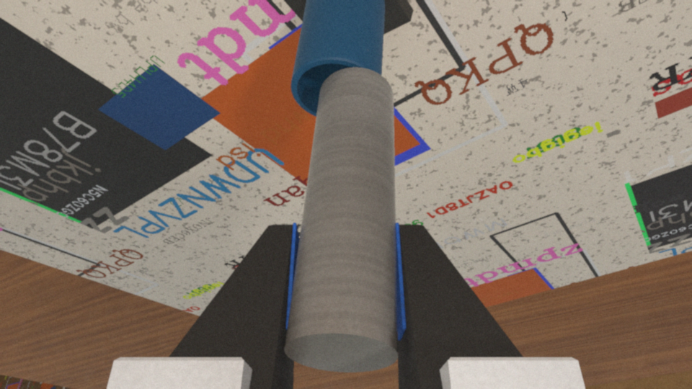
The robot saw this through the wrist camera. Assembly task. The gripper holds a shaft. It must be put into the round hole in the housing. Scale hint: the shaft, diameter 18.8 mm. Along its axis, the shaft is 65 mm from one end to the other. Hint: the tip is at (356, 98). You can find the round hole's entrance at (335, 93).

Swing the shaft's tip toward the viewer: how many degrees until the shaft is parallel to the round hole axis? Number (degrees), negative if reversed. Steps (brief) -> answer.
Tip at (356, 98)
50 mm back along its center line: (345, 273)
If it were straight, that would be at (340, 287)
The difference has a component of 11.6 px toward the viewer
At about 1.81 px/mm, that's 11.6 / 1.81 = 6.4 mm
Its rear end leans asin(6.4 / 50) = 7° that way, so its tip points away from the viewer
Final answer: 7

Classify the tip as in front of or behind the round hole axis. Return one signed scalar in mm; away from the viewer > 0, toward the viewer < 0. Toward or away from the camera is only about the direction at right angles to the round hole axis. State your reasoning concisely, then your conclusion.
Tip at (356, 98), round hole at (335, 93)
Gap along the axis ≈ 2.8 mm
Pushed straight in, it lands at (357, 90)
Its miss has a component of 5.1 px toward the viewer
Scale that way ≈ 2.72 px/mm
Offset = 5.1 / 2.72 = 1.9 mm
Final answer: -1.9

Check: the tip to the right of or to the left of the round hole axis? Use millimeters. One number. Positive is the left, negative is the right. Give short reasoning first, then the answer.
Tip at (356, 98), round hole at (335, 93)
Gap along the axis ≈ 2.8 mm
Pushed straight in, it lands at (357, 90)
Its miss has a component of 21.1 px to the right
Scale that way ≈ 3.86 px/mm
Offset = 21.1 / 3.86 = 5.5 mm
Final answer: -5.5

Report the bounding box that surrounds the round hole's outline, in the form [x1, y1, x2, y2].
[296, 63, 374, 118]

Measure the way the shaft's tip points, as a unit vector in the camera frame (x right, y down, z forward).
[0.05, -0.79, 0.62]

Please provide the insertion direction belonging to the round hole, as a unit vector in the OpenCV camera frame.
[0.08, -0.86, 0.51]

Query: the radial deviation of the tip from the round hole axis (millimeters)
5.8
